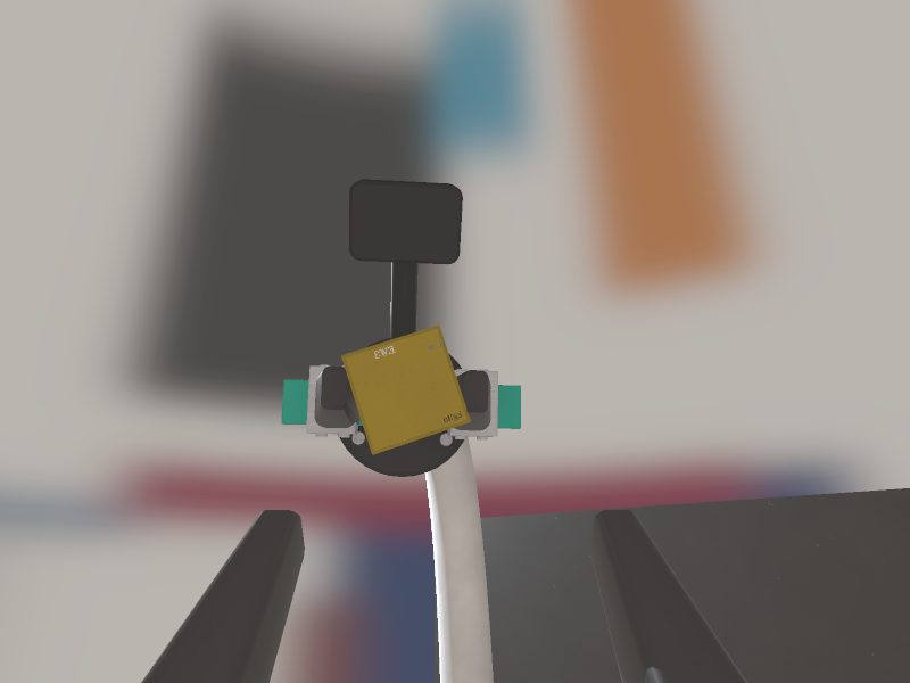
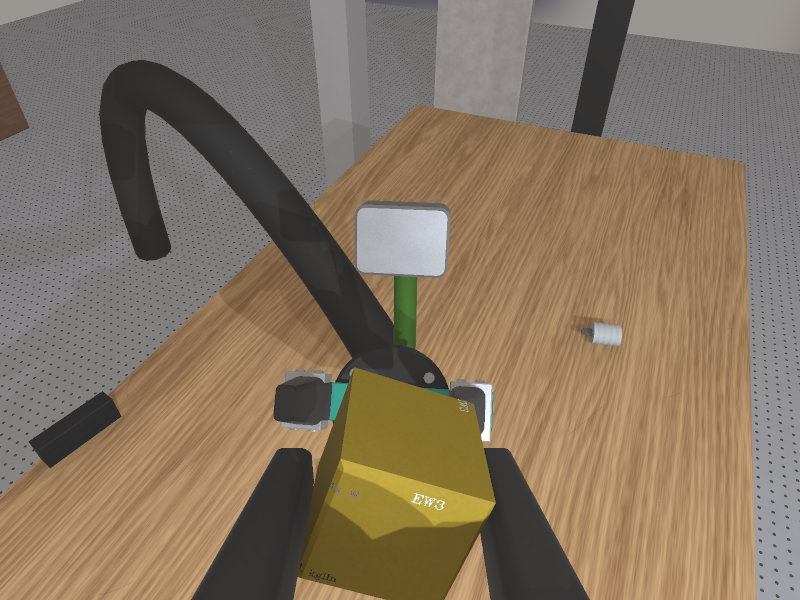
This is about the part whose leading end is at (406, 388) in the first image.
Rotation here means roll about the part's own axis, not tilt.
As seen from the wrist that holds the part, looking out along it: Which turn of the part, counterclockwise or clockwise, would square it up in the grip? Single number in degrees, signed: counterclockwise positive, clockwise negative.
19.5

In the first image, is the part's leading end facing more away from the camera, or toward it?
Toward
